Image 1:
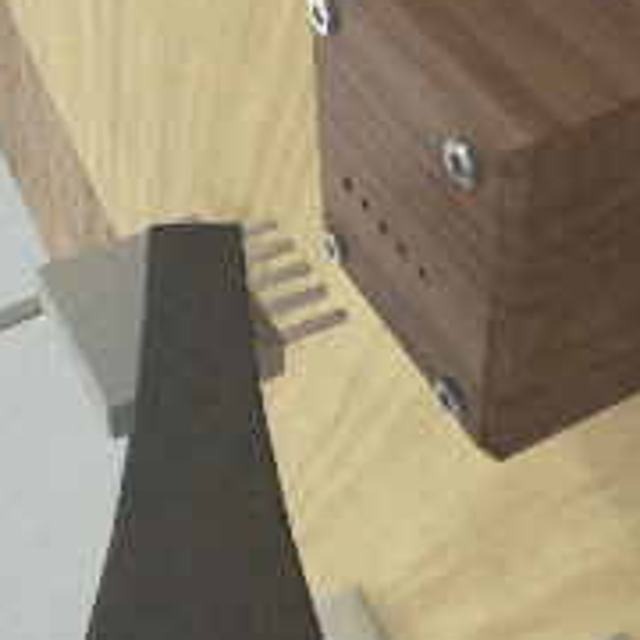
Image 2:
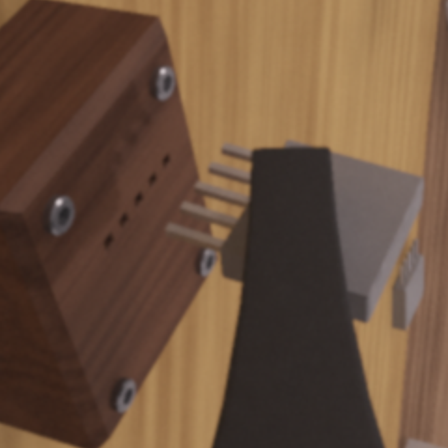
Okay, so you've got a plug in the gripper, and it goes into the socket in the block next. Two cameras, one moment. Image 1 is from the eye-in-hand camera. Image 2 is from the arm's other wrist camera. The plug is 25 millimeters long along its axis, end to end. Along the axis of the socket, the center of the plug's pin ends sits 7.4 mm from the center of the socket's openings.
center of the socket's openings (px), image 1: [383, 228]
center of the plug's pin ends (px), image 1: [309, 265]
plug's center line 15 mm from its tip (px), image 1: [168, 316]
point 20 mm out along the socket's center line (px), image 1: [195, 309]
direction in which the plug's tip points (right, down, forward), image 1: [0.89, -0.29, 0.34]
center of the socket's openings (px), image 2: [139, 200]
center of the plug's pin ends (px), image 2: [196, 187]
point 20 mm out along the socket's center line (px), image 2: [293, 234]
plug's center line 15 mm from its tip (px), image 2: [316, 223]
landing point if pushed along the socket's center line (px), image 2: [140, 175]
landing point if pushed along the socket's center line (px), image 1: [375, 237]

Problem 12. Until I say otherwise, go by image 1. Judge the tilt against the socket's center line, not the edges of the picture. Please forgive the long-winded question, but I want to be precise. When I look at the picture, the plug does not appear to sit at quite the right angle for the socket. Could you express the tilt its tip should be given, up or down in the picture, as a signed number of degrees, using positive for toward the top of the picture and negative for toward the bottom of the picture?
+3°

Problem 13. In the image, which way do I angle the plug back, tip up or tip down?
Tip up

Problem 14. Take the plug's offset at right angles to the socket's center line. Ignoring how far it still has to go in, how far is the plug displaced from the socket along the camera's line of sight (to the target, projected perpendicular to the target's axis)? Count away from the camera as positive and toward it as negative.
+3.1 mm

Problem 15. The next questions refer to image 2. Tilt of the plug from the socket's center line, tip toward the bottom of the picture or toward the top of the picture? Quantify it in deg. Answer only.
4 degrees up

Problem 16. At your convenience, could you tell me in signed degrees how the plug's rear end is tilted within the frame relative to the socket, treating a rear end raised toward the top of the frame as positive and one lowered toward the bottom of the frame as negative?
-4°
